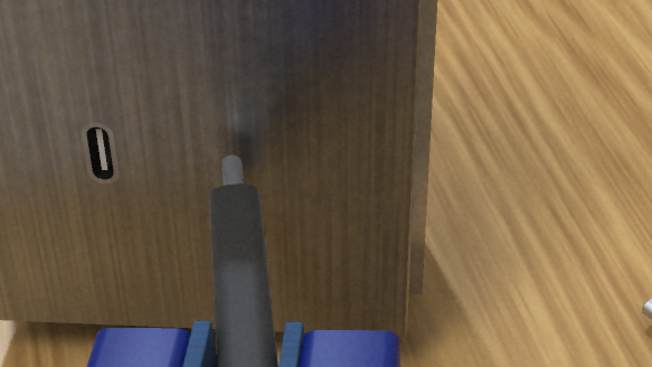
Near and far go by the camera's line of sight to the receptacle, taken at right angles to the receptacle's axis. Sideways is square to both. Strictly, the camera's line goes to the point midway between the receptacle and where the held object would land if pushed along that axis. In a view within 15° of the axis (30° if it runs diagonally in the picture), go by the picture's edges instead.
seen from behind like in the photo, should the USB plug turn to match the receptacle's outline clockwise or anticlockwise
clockwise
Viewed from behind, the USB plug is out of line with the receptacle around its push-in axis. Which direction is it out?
Counterclockwise
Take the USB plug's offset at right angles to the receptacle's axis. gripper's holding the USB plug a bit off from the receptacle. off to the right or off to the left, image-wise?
to the right
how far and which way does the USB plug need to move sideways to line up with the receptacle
17.0 mm left
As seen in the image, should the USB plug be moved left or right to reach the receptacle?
Left
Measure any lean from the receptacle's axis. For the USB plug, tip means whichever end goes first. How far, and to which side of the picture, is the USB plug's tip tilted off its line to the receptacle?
9.7° to the left
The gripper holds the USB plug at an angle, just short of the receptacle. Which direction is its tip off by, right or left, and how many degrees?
Left, 9.7 degrees
